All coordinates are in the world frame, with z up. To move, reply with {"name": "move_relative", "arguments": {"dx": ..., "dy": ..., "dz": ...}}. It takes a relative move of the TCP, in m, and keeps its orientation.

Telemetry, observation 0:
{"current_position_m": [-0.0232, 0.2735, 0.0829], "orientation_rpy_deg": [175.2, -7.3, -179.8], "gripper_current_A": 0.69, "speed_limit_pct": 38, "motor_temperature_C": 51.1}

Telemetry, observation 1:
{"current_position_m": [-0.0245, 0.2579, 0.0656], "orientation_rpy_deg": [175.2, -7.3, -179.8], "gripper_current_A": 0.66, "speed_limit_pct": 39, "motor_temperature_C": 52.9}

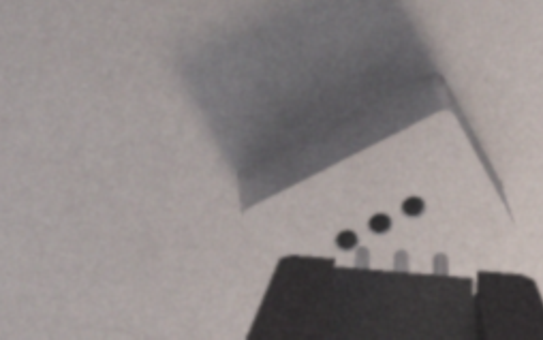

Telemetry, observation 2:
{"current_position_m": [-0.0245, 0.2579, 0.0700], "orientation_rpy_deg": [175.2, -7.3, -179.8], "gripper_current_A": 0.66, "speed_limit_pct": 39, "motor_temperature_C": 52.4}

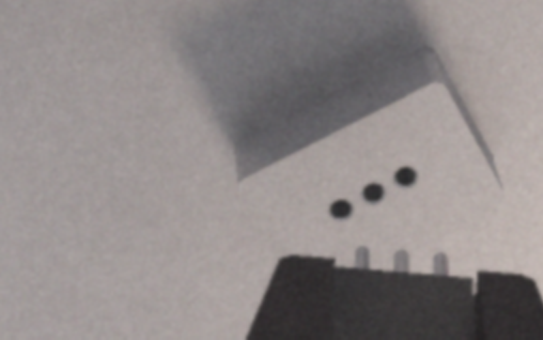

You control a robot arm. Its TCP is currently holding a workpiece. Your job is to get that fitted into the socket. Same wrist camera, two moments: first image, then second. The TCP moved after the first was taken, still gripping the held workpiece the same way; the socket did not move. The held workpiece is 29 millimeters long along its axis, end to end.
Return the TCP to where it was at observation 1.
{"name": "move_relative", "arguments": {"dx": 0.0000, "dy": 0.0000, "dz": -0.0044}}
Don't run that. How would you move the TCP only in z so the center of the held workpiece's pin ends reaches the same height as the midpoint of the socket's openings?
{"name": "move_relative", "arguments": {"dx": 0.0000, "dy": 0.0000, "dz": -0.0123}}
